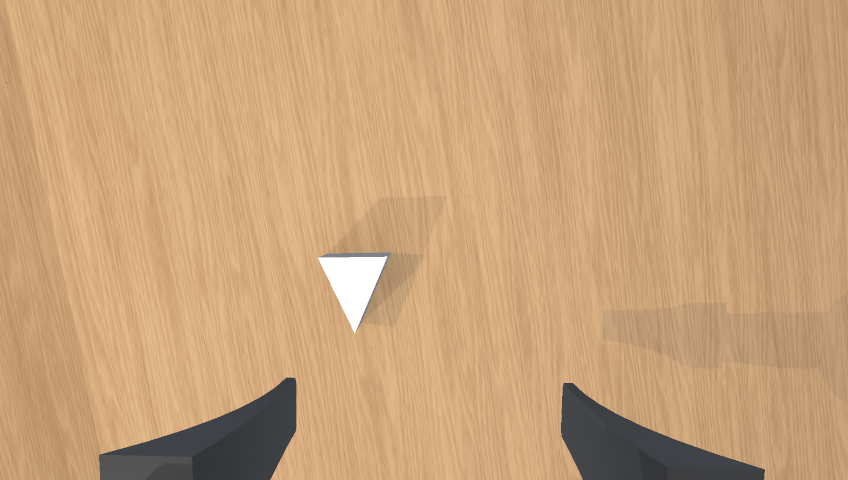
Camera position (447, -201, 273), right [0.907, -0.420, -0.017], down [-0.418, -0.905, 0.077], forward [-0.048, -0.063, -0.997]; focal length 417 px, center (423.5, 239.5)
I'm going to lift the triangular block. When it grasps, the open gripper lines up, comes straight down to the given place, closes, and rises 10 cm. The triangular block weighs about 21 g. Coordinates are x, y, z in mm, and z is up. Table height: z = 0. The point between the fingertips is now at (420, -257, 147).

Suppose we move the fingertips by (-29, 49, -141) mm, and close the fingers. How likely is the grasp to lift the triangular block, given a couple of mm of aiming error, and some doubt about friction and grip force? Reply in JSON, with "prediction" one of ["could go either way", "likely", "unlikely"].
{"prediction": "likely"}

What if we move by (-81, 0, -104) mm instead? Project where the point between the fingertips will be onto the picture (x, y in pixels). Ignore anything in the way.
(300, 376)

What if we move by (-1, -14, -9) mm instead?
(443, 431)
